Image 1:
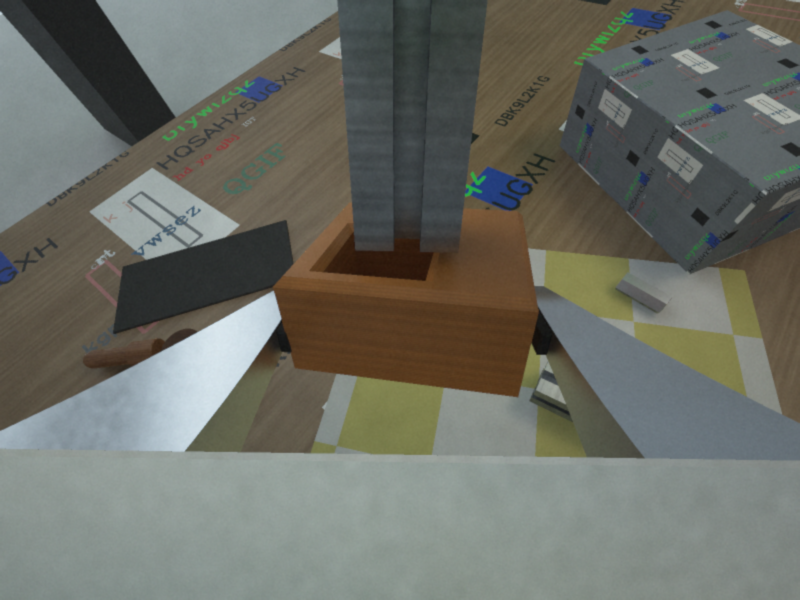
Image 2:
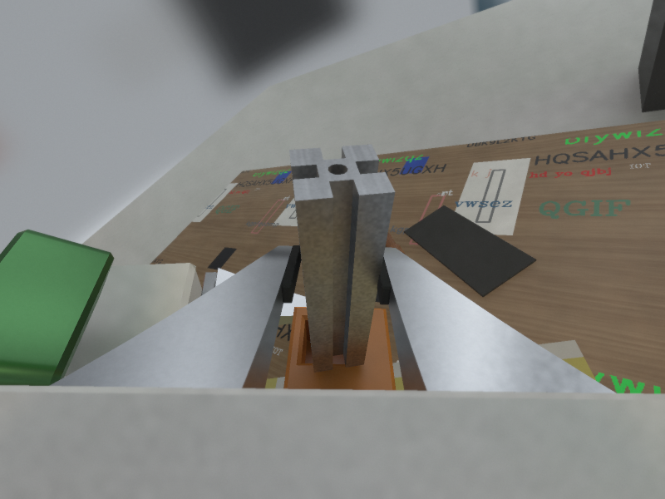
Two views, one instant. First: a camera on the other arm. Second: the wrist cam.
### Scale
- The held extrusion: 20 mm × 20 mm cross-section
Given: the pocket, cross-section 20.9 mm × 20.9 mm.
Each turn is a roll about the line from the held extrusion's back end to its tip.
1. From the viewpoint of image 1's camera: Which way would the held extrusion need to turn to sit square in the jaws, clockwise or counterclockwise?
Clockwise

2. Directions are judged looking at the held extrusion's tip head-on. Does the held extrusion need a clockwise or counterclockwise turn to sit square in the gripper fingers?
Counterclockwise

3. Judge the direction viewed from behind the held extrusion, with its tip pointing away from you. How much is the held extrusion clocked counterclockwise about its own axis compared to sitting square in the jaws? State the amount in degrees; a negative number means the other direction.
10

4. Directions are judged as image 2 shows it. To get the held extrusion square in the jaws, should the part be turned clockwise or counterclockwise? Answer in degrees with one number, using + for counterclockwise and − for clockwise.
-10
